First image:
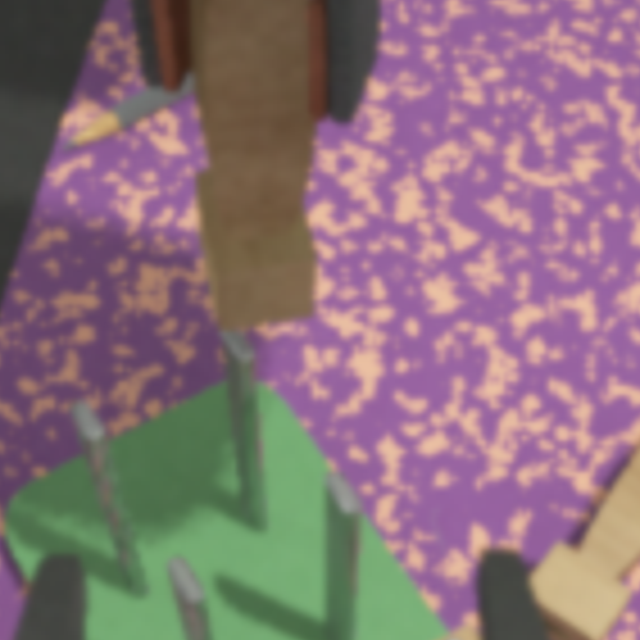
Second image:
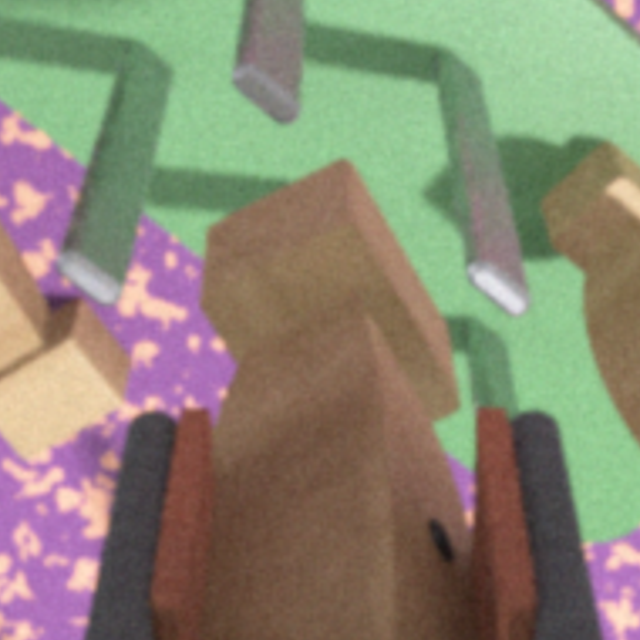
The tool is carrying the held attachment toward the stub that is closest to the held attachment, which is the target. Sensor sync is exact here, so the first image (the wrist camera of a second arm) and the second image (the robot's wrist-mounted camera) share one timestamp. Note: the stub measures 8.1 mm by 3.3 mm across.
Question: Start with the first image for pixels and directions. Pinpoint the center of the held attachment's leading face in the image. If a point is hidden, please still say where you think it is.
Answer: (255,273)
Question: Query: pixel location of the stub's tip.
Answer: (237,339)
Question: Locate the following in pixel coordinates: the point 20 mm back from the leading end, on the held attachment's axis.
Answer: (253,182)
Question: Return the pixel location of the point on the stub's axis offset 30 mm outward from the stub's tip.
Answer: (226,225)
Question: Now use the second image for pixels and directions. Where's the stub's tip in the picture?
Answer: (266,97)
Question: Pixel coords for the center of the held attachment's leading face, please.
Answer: (327,279)
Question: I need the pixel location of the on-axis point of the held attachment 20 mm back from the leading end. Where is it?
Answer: (333,396)
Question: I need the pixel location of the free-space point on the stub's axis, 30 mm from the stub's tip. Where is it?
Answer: (254,229)
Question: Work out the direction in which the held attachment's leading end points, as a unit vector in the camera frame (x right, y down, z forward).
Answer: [-0.03, -0.36, 0.93]
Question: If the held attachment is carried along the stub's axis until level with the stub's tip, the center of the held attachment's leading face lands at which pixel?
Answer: (328,150)
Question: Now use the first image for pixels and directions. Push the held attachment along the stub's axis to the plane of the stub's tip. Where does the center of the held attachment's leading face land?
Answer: (262,376)
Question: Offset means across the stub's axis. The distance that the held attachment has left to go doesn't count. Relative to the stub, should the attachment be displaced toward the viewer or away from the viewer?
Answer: Away from the viewer
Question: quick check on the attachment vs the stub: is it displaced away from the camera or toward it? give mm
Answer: toward the camera, 8 mm
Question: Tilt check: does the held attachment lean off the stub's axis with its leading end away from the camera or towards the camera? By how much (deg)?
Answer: 1° towards
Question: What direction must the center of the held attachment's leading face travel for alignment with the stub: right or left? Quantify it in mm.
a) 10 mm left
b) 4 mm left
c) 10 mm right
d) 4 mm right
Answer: b
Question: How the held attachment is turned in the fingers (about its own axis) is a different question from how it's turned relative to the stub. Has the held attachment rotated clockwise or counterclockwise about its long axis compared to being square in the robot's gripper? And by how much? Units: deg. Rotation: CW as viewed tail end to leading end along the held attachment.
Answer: 28° counterclockwise
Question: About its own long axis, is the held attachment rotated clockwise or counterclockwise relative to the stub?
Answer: clockwise
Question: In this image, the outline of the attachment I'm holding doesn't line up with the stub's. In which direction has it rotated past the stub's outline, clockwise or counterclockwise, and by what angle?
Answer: Clockwise, 19°.
